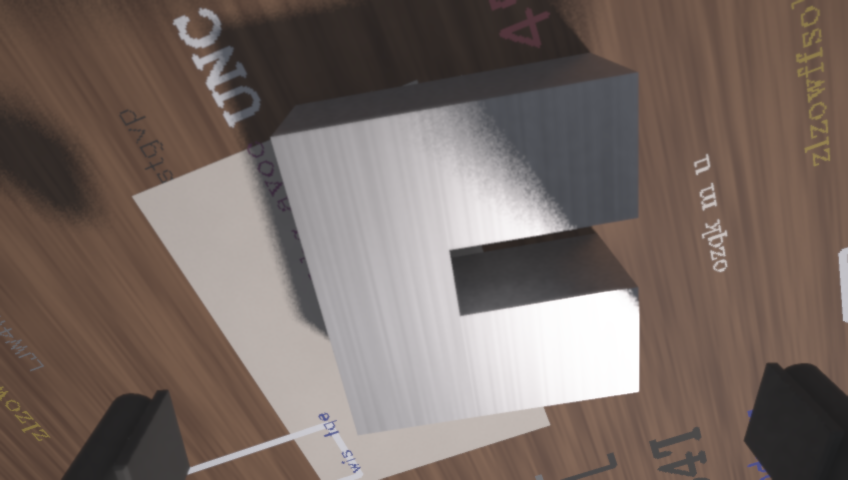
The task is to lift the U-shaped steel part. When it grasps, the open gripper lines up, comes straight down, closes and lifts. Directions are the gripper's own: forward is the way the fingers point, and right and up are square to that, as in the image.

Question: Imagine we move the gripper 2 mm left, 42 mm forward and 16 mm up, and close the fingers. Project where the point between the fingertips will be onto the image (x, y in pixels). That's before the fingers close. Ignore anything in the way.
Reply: (444, 237)

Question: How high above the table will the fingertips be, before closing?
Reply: 7 mm

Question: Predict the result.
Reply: It's held firmly, and lifts cleanly.
